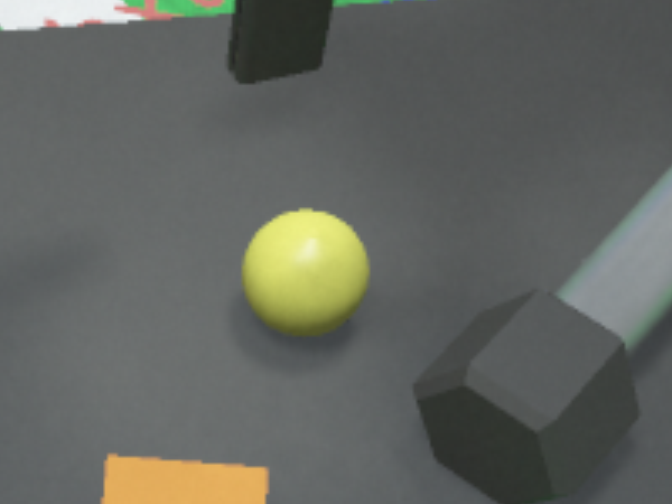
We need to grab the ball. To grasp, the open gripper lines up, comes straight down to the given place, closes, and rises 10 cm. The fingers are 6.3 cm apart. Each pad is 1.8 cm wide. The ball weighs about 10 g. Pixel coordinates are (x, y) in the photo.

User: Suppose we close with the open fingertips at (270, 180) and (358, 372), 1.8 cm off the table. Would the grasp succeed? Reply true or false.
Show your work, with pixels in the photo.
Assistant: Way in: clear.
The fingers overlap it by 1.4 cm from their tips.
Width at the pads: 3.1 cm
Once gripped, the pads press on it about 10° from head-on.
Weight: about 10 g
Center of mass: (305, 273), 0.1 cm horizontally from the middle of where it's gripped
The pads can hold that.
Answer: true
